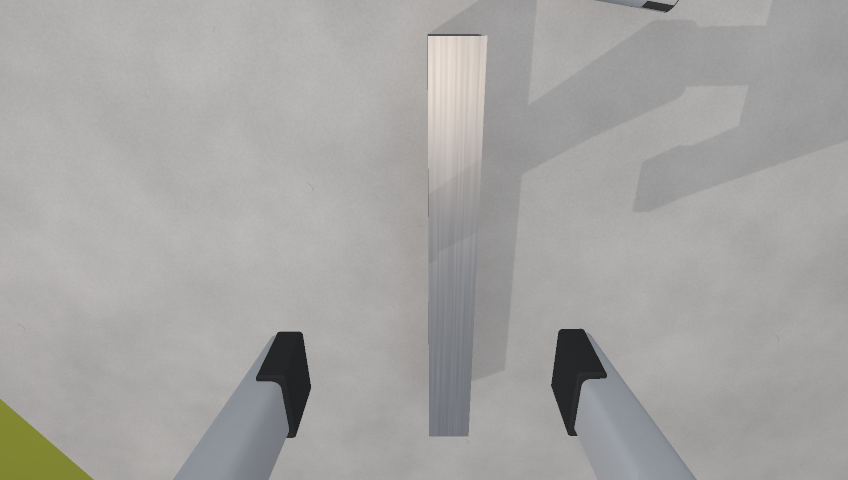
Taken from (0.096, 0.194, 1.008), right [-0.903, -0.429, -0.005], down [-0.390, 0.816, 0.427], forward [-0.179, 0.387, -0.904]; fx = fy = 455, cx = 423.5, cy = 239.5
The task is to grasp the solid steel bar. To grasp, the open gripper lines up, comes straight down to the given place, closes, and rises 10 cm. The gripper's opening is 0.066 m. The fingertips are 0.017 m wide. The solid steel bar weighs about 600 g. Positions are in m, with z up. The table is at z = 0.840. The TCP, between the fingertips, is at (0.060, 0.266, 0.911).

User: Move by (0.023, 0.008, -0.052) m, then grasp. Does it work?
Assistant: No

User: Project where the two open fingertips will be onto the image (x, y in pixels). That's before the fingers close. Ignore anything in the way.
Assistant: (273, 260) and (452, 258)
